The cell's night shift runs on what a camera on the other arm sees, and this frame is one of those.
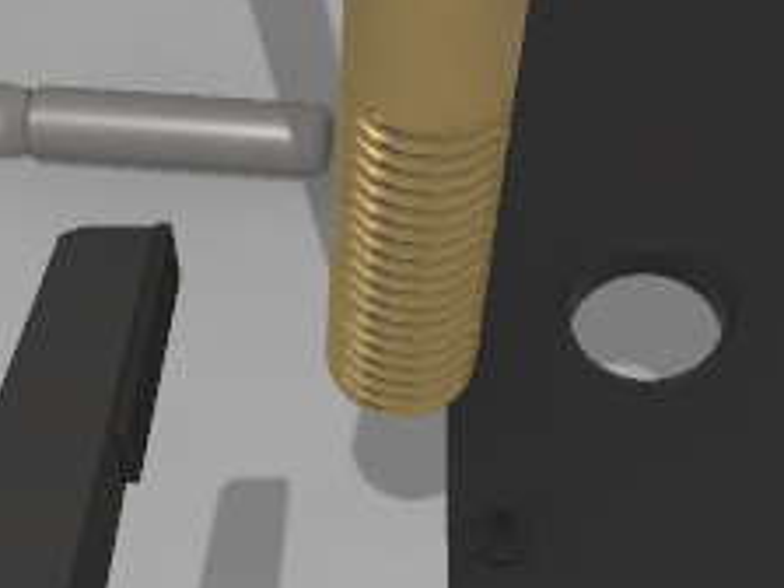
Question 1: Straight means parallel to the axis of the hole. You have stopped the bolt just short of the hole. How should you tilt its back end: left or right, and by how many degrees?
Left, 7°
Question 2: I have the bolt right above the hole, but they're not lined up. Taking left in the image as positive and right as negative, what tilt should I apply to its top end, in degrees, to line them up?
7°
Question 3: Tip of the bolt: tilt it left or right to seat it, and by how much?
Right by 7°
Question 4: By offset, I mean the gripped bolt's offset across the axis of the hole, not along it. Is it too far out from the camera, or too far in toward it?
Too far in toward the camera, 6 mm.
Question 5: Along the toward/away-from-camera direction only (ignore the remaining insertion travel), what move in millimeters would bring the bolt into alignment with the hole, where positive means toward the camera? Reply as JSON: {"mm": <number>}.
{"mm": -6}
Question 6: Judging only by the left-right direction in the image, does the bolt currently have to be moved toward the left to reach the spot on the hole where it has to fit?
No
